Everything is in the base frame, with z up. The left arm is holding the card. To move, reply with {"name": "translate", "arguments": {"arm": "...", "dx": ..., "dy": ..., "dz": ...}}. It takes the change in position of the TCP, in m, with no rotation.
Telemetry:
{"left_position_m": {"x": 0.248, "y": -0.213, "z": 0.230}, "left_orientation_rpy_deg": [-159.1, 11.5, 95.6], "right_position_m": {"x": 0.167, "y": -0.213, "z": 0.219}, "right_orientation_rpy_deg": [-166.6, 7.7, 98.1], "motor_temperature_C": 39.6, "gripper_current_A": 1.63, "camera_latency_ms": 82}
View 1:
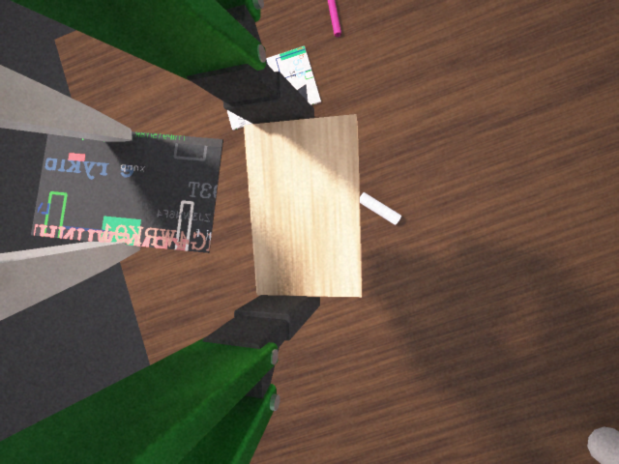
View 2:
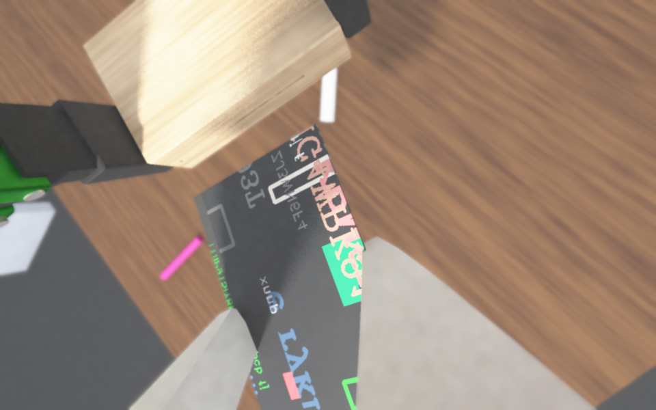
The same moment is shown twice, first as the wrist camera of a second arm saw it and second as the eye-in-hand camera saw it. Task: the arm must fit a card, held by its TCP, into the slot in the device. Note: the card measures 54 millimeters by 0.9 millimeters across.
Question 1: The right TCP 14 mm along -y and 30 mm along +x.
{"name": "translate", "arguments": {"arm": "right", "dx": 0.030, "dy": -0.014, "dz": 0.000}}
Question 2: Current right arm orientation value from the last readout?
[-166.6, 7.7, 98.1]
